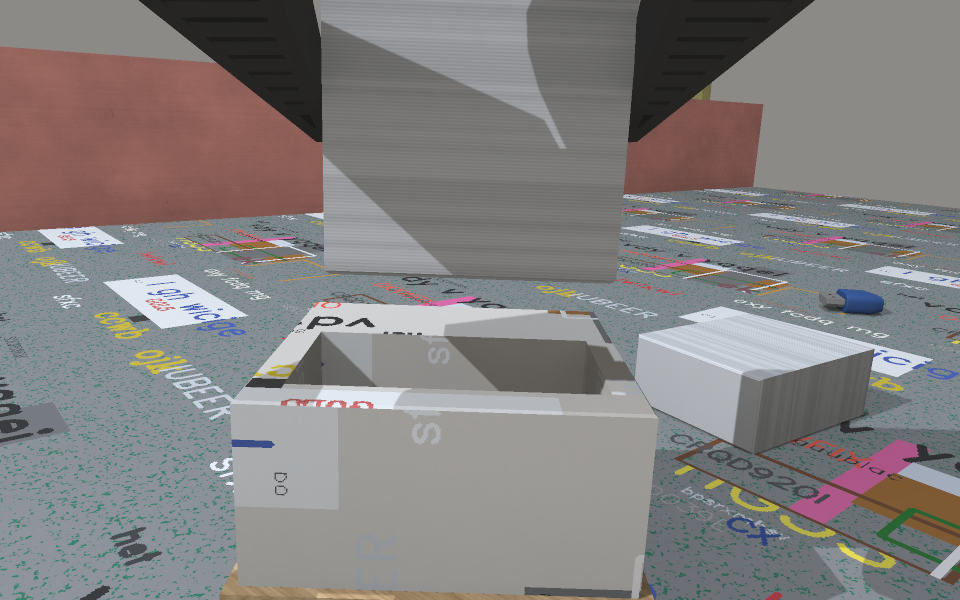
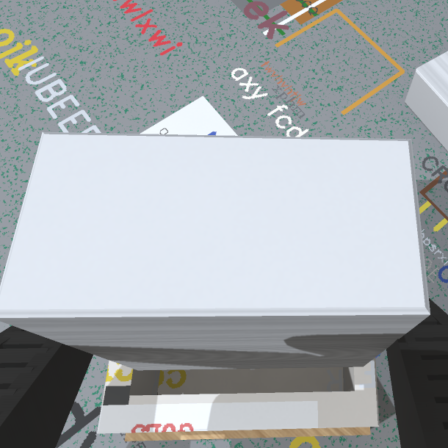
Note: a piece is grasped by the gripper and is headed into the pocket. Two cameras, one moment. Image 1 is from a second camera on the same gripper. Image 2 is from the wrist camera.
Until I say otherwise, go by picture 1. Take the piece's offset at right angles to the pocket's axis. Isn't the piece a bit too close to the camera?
No

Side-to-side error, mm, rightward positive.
3.0 mm
